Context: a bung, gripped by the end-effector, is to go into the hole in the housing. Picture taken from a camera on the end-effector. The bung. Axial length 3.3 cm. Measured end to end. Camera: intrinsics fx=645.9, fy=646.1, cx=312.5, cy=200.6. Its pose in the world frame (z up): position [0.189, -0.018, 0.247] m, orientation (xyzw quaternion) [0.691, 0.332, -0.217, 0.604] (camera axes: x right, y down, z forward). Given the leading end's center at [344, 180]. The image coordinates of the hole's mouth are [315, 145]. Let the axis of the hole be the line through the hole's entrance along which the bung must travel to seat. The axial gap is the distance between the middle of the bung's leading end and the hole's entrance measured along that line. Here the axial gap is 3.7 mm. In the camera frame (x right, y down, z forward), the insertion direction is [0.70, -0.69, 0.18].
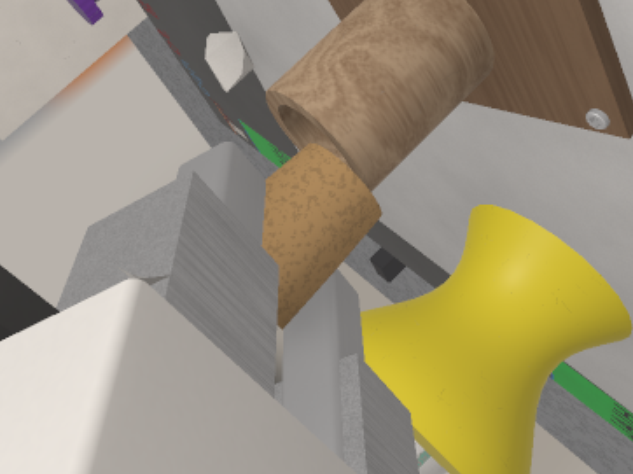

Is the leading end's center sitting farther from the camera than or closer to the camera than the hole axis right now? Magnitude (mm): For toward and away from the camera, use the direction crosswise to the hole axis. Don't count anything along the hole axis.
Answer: 11.1 mm closer
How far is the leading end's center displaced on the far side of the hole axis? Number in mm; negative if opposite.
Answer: -11.1
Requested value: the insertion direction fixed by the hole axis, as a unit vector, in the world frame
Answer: [0.00, 0.00, -1.00]
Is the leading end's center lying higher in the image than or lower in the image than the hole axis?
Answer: Lower
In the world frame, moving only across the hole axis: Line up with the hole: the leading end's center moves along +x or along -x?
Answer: -x
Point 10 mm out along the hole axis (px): [286, 173]
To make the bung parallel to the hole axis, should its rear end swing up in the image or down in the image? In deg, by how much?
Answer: 0°
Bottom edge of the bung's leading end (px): [379, 217]
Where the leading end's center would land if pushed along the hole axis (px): [355, 169]
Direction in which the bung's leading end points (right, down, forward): [0.70, -0.69, 0.18]
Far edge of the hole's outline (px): [308, 154]
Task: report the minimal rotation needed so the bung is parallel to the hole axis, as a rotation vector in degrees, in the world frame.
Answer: [0, 0, 0]
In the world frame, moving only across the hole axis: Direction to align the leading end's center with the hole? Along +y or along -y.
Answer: -y
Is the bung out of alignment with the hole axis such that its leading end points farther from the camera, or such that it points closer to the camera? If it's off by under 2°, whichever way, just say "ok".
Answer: ok
